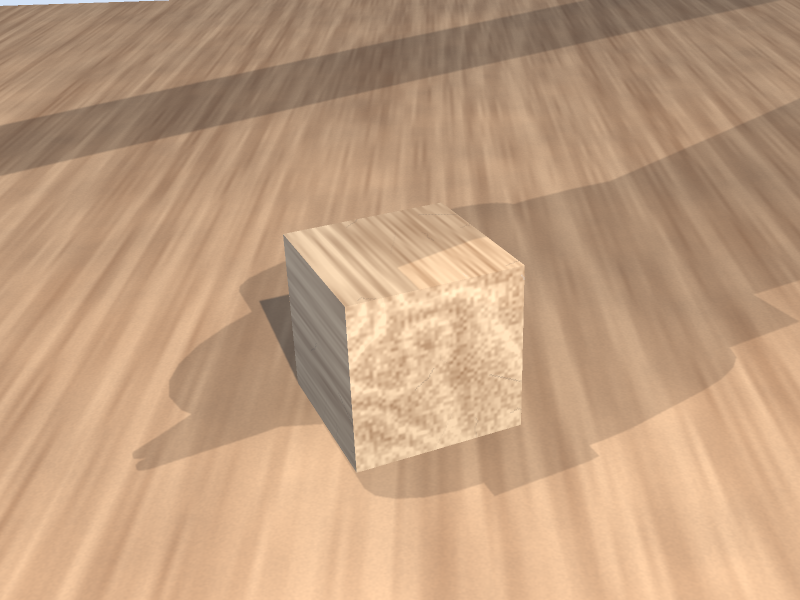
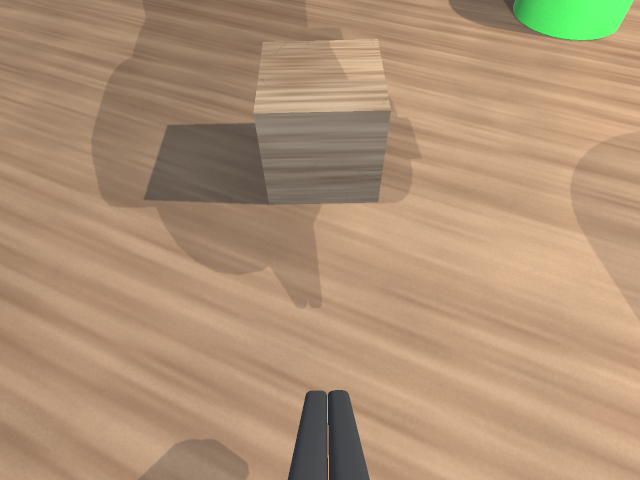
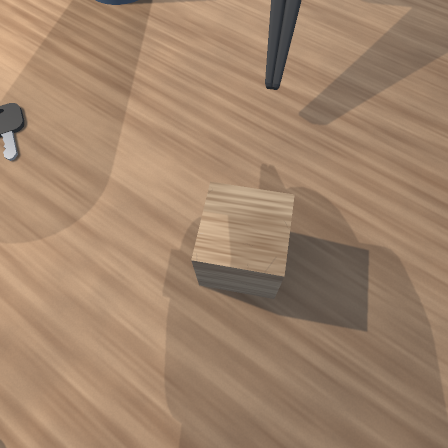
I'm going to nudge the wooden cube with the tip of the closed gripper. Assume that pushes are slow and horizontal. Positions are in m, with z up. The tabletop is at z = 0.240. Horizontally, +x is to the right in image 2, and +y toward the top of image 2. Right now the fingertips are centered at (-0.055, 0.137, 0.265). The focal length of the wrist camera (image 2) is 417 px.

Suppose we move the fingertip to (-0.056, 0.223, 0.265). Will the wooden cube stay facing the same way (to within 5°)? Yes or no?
Yes
